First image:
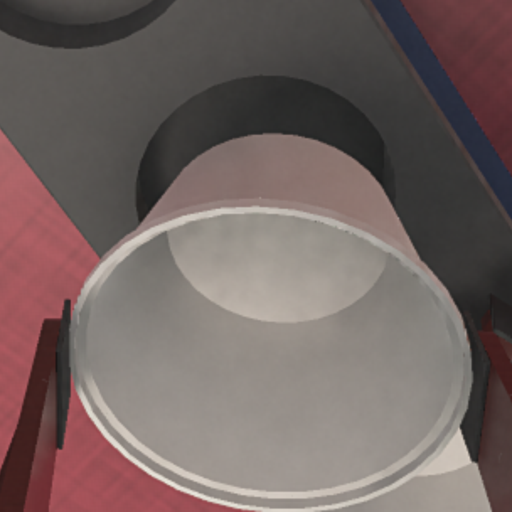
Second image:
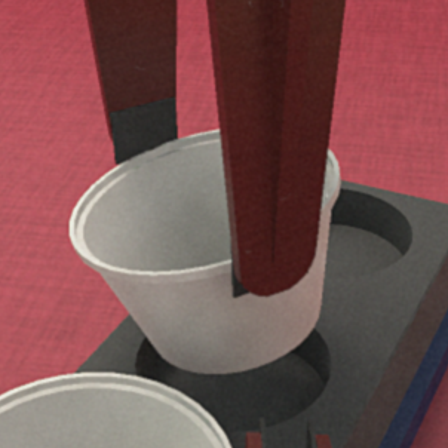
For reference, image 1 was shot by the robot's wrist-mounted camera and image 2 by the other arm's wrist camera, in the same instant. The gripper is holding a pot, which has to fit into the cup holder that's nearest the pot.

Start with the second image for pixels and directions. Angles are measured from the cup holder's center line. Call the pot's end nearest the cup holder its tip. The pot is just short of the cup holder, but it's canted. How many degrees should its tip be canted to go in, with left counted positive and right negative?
+11°
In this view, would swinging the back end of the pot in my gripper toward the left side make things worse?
Yes
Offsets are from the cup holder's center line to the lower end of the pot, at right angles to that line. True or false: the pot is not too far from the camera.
True
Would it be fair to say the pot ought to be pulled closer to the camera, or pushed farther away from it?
pushed
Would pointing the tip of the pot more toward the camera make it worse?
Yes
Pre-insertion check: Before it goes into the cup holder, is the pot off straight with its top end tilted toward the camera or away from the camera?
Its top end is tilted 2° away from the camera.
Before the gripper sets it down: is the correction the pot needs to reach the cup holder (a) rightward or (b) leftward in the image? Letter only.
b
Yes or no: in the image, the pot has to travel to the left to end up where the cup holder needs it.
Yes
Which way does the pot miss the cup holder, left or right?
right
